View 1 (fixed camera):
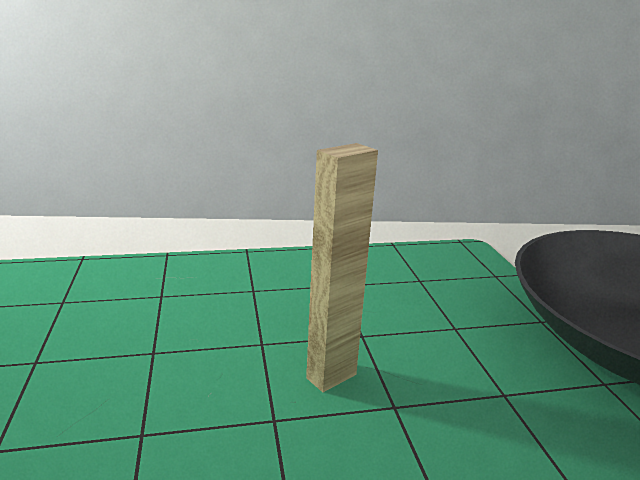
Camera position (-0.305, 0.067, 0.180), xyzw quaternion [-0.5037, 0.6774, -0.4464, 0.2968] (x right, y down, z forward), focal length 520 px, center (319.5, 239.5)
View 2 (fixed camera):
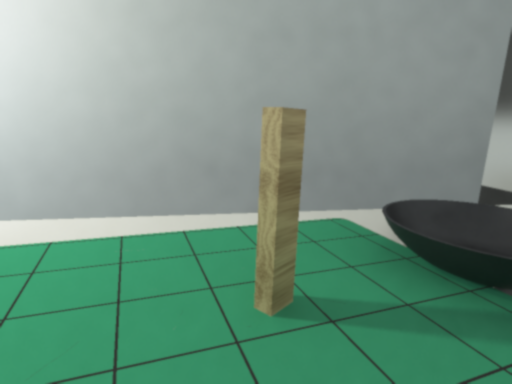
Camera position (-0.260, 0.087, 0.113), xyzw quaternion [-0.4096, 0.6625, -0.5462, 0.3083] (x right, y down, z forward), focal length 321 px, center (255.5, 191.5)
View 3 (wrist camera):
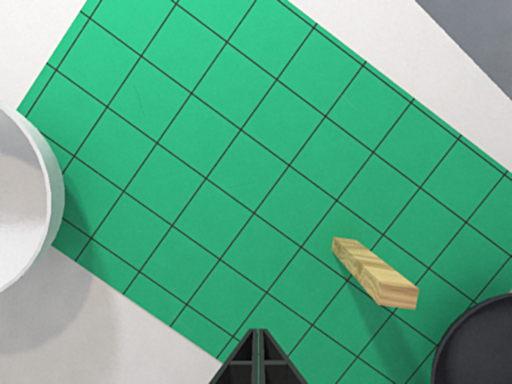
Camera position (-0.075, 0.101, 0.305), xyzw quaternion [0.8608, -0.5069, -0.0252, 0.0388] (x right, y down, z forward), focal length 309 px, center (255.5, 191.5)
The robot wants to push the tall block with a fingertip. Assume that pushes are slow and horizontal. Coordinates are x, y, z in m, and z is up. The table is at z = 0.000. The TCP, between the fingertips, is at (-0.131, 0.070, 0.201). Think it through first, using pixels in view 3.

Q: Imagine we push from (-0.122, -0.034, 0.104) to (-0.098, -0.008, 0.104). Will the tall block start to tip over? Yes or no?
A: Center of mass: (364, 264)
Path: (398, 321) to (383, 272)
The push is 0.104 m up, and the edge of the base is 0.008 m past the center of mass.
Tipping takes table friction over about 0.1, and most tables have more.
Answer: Yes
